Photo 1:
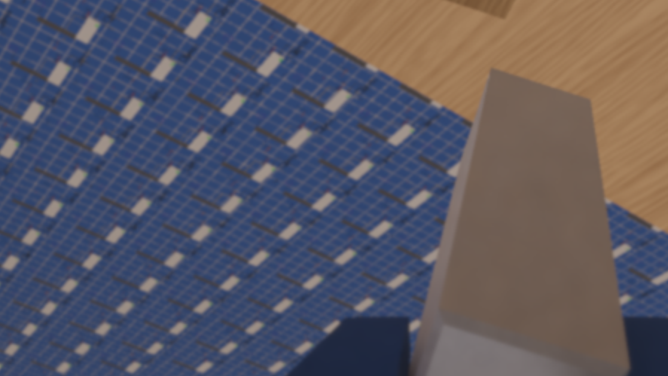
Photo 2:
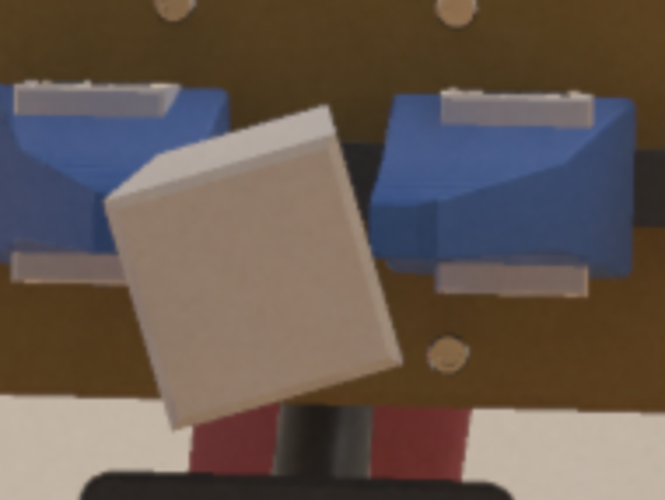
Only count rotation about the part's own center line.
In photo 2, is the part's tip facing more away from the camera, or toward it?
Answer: toward

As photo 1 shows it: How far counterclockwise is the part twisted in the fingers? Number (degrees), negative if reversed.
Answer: -17.5

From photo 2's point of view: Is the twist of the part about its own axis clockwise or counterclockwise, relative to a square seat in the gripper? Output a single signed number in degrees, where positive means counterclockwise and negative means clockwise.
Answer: 17.5
